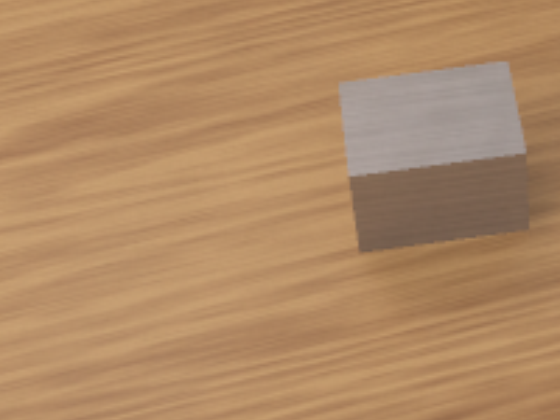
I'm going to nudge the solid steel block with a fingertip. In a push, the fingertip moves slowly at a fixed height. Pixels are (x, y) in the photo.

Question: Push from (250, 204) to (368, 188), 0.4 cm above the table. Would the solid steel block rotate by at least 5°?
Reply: No
